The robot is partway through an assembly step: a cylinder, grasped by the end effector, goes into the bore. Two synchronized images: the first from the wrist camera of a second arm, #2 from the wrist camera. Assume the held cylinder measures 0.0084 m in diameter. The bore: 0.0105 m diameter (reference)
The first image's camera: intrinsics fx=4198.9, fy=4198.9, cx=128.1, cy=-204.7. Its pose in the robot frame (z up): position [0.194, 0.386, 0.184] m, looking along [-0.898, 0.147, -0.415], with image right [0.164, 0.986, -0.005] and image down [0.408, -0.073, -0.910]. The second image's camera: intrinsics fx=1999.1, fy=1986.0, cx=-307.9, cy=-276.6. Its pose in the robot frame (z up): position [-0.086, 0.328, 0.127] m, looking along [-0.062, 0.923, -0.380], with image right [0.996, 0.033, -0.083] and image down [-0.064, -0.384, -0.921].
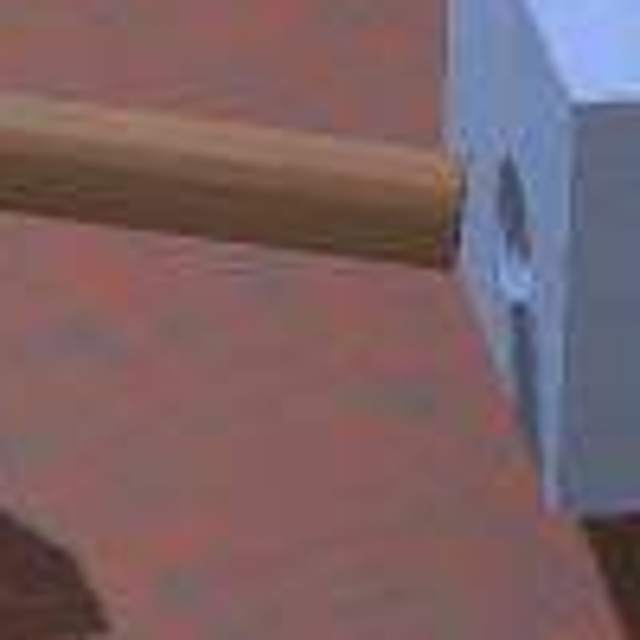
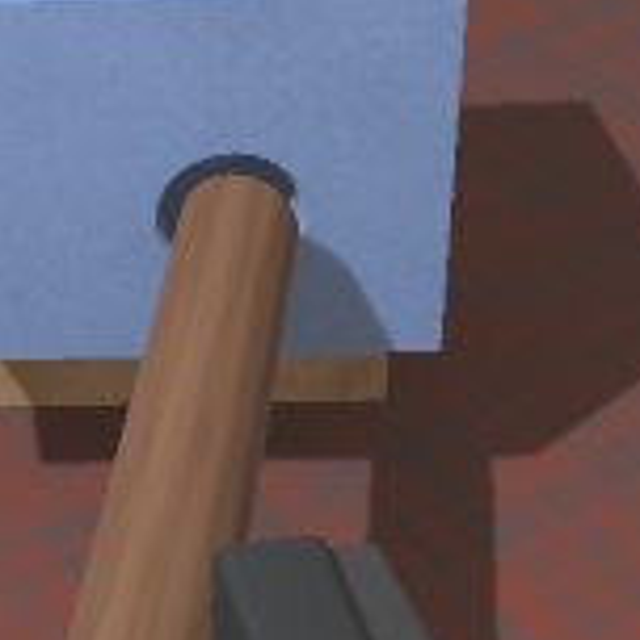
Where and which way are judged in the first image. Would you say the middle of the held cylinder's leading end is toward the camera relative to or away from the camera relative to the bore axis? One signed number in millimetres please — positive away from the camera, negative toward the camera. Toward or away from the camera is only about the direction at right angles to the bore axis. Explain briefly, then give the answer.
The first image: leading end at (461, 213), bore at (512, 235)
The second image: leading end at (239, 224), bore at (231, 216)
Let g be the gap along the axis, d the offset away from the first image's camera, and s the offset downward in the first image
s ≈ -1.8 mm
In the first image it looks 3.5 mm out along the axis: 0.98 g + 0.2 d = 3.5
In the second image it looks 0.4 mm across the axis (right is positive): -0.96 d + 0.29 s = 0.4
Solving: g = 3.8 mm, d = -1.0 mm
Final answer: -1.0
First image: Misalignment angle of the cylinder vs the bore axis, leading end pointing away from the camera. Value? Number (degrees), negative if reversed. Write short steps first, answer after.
If it were straight, the cylinder would be seen about 79° from end-on
It's seen about 92° from end-on
Its tail end leans 92 - 79 = 13° away from the camera, so its leading end points toward the camera
Final answer: -13
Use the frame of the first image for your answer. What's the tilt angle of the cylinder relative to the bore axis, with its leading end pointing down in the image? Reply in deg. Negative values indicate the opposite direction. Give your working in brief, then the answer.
Leading end at (461, 213)
30 mm back along its center line: (46, 158)
If it were straight, that would be at (41, 243)
The difference has a component of 85.3 px up in the image
At about 14.15 px/mm, that's 85.3 / 14.15 = 6.0 mm
Its tail end leans asin(6.0 / 30) = 12° that way, so its leading end points down in the image
Final answer: 12
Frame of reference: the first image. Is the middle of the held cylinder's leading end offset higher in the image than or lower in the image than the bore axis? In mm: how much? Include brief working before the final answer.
Leading end at (461, 213), bore at (512, 235)
Gap along the axis ≈ 3.7 mm
Pushed straight in, it lands at (513, 209)
Its miss has a component of 25.5 px up in the image
Scale that way ≈ 14.14 px/mm
Offset = 25.5 / 14.14 = 1.8 mm
Final answer: higher, 1.8 mm
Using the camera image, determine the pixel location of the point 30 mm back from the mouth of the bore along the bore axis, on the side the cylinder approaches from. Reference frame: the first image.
(94, 265)
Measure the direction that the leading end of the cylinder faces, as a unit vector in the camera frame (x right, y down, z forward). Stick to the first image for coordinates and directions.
[0.99, 0.12, -0.12]
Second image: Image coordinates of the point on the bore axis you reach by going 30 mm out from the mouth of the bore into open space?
(318, 512)
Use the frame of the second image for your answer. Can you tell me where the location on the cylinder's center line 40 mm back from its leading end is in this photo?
(155, 613)
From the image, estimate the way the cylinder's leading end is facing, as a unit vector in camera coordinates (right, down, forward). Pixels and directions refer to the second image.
[0.36, -0.33, 0.88]
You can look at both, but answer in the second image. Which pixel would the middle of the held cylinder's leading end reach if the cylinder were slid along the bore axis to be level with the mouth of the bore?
(230, 193)
